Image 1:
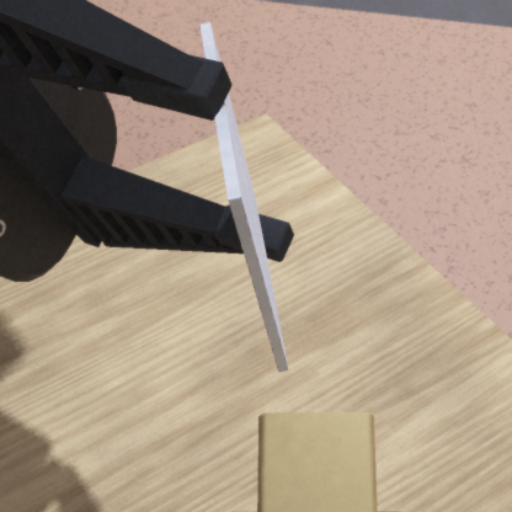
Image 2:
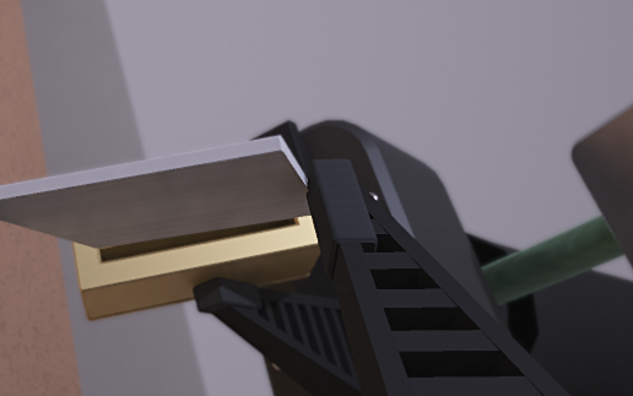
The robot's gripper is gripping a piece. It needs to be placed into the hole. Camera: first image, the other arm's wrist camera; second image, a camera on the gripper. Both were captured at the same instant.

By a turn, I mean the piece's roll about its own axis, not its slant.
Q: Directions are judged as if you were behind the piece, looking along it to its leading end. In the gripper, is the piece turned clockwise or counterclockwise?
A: counterclockwise

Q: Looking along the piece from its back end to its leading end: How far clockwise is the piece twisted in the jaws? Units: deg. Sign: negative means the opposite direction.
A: -5.7

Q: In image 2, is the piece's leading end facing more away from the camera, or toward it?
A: away

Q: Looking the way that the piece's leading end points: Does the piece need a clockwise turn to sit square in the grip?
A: yes

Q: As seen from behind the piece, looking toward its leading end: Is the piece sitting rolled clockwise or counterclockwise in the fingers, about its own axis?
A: counterclockwise
